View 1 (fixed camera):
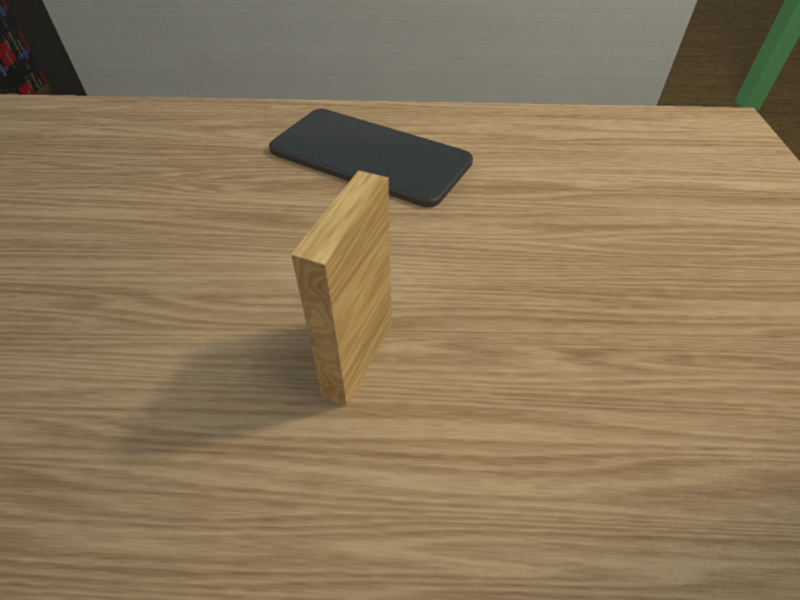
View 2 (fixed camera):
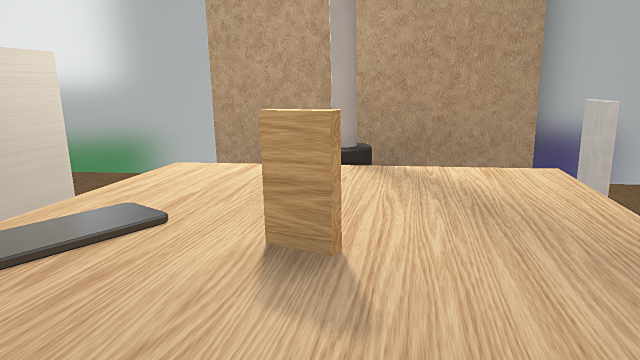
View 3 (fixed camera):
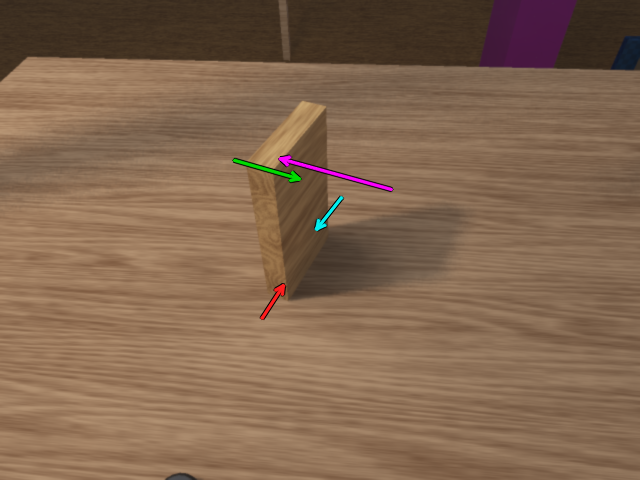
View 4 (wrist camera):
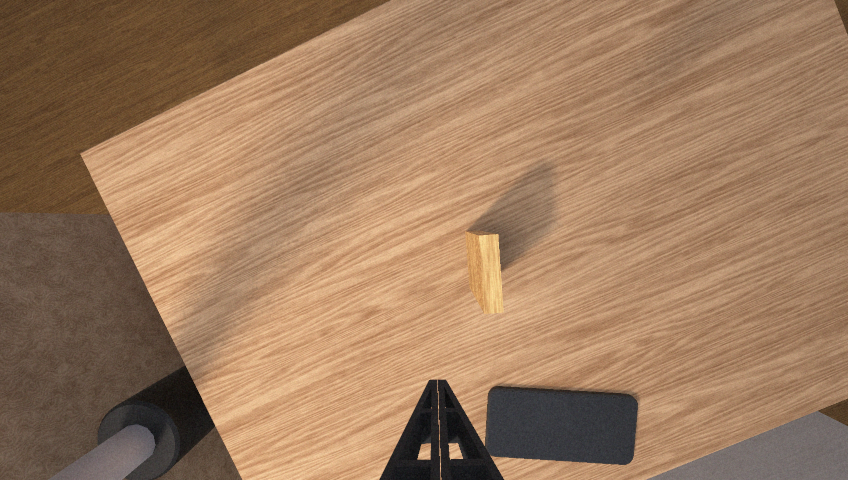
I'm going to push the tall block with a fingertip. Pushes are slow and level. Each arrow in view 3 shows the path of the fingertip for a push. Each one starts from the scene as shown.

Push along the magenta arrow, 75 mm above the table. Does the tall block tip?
Yes.

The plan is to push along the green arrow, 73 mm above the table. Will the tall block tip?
Yes
